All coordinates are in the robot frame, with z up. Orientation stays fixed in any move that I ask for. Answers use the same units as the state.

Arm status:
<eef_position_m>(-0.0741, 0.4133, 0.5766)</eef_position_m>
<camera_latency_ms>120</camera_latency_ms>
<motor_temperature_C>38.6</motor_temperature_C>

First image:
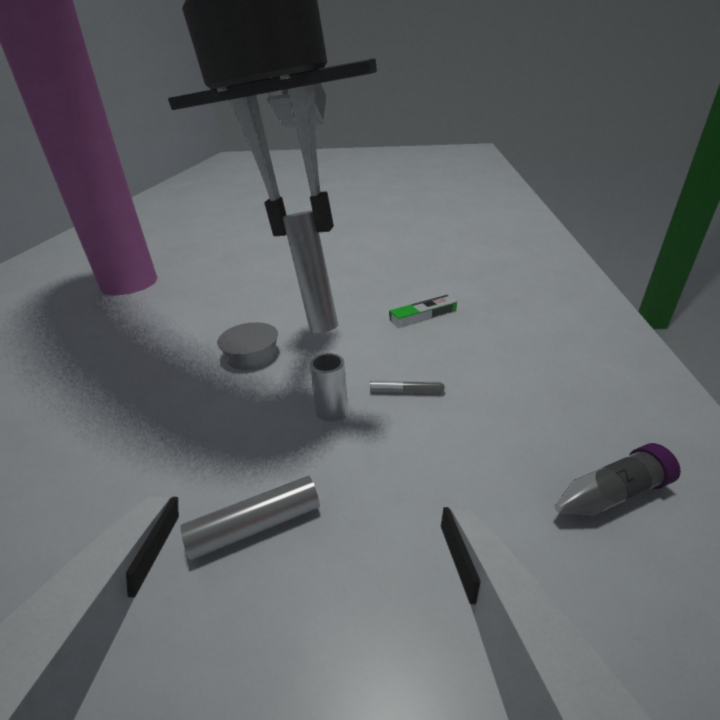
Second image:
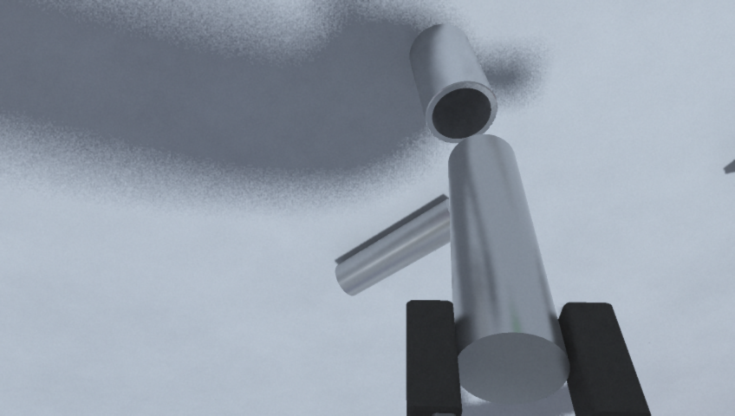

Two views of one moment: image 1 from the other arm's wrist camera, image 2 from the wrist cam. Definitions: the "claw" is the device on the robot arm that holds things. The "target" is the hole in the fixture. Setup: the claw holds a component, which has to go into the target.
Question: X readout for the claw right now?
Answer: -0.0741 m
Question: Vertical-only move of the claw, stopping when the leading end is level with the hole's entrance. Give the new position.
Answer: (-0.0741, 0.4133, 0.5480)
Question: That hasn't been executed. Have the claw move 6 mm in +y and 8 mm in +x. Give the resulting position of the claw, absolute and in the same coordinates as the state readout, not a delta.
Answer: (-0.0661, 0.4193, 0.5766)
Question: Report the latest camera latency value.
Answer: 120 ms
